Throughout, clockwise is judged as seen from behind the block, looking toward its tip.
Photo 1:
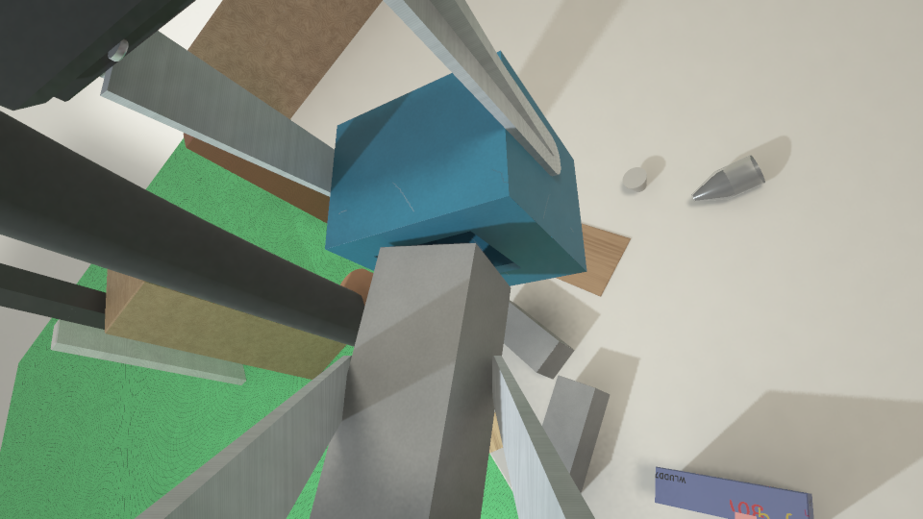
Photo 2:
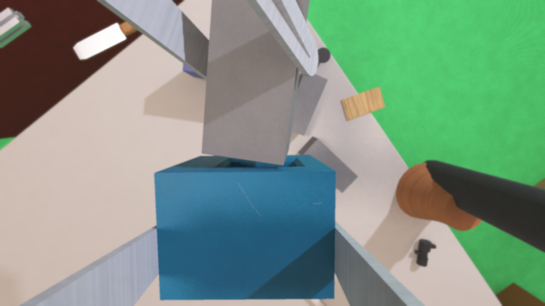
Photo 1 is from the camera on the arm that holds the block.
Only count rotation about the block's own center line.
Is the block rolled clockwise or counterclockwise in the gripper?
Counterclockwise
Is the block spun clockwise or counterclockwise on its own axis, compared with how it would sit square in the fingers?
Counterclockwise
